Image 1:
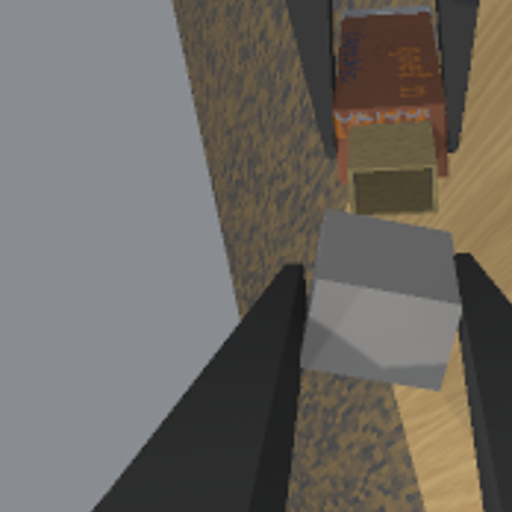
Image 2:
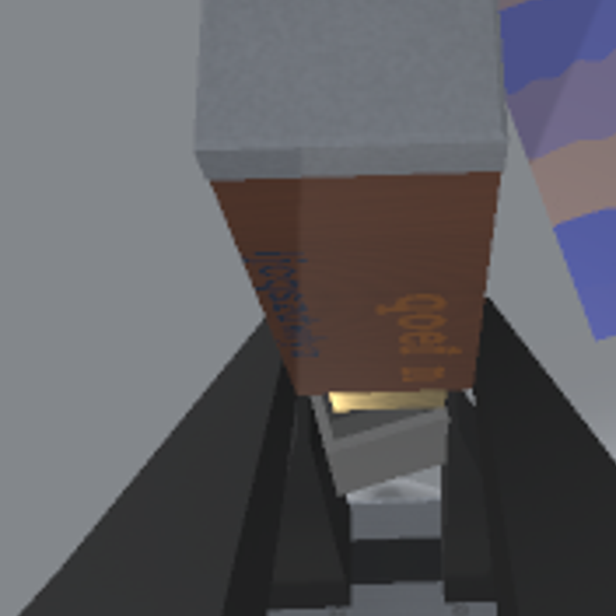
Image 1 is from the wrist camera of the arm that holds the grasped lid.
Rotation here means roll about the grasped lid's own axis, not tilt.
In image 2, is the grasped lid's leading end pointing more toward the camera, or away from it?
Toward
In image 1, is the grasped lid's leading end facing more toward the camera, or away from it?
Away
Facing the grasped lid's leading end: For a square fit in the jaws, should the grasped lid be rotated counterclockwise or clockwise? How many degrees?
15° clockwise
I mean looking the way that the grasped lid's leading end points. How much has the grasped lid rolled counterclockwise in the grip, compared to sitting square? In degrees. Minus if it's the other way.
-15
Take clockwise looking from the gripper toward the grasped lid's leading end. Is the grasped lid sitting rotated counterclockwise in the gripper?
No
